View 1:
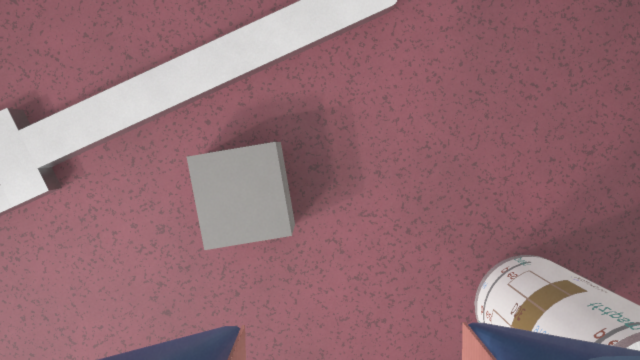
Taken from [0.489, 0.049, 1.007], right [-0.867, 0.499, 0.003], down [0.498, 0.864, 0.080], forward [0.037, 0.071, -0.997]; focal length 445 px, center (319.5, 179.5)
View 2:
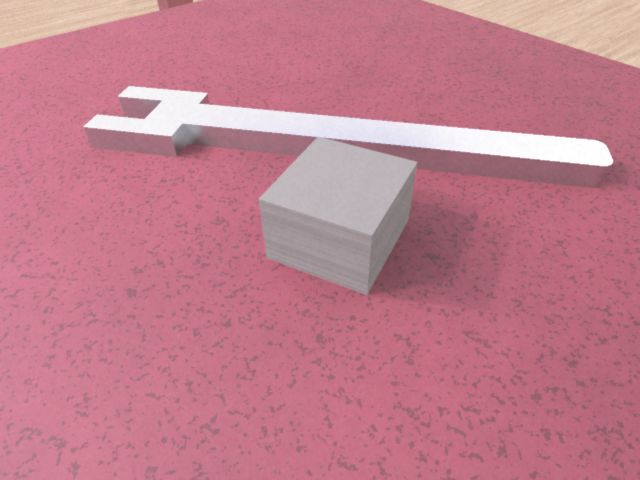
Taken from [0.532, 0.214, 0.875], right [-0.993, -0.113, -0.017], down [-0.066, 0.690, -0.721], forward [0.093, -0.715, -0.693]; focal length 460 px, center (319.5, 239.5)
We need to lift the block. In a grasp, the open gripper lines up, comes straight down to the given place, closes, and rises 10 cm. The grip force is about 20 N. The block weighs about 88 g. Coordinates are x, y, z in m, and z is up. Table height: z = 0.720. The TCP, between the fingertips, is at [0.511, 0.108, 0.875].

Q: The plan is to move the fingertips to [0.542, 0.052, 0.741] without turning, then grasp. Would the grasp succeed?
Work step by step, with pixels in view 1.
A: Open fingertips: [190, 194] and [300, 193]
Their height above the table: 0.021 m
Way in: clear.
The fingers overlap it by 0.014 m from their tips.
Width at the pads: 0.053 m
Once gripped, the pads press on it about 10° from head-on.
Weight: about 88 g
Center of mass: [244, 193], 0.000 m horizontally from the middle of where it's gripped
The pads can hold that.
Answer: Yes

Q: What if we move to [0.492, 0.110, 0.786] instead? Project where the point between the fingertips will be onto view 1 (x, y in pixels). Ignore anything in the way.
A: [374, 253]
